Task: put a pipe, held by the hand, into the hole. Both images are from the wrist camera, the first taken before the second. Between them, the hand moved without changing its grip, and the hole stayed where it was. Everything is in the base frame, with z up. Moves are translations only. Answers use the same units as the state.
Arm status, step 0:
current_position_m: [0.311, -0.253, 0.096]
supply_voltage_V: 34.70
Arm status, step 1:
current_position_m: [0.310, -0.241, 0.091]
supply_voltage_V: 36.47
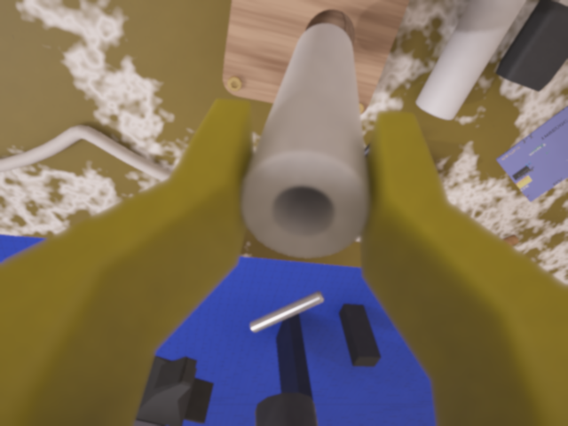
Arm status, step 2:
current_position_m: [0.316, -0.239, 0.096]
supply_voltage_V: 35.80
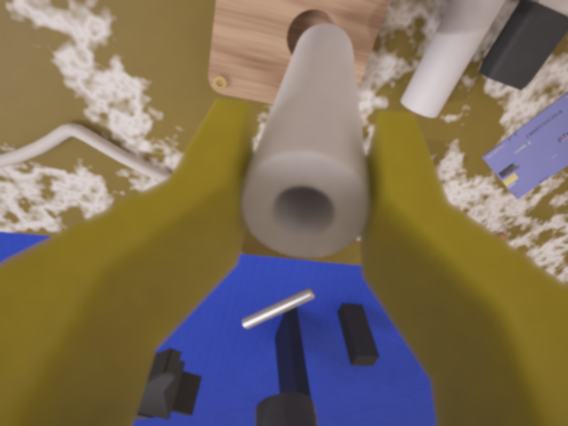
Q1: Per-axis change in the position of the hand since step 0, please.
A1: [0.005, 0.014, 0.000]
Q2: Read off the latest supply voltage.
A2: 35.80 V
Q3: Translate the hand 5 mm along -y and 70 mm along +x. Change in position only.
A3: [0.070, -0.005, 0.000]
